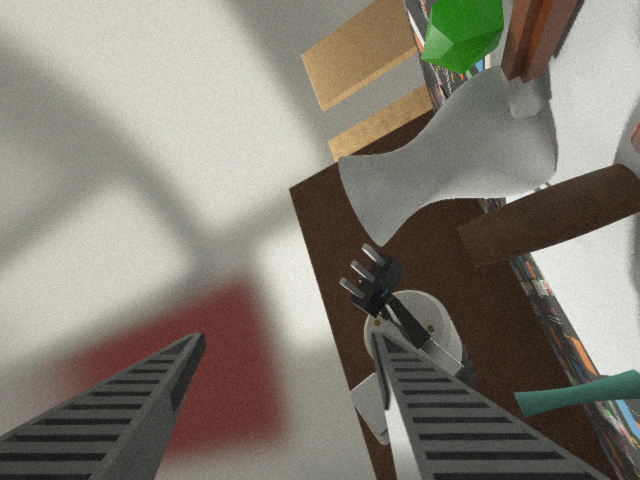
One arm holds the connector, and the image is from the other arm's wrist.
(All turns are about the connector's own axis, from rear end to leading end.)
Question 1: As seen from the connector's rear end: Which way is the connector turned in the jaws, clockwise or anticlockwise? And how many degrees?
clockwise, 9°
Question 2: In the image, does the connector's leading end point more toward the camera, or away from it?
toward
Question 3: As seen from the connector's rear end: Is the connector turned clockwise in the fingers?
yes
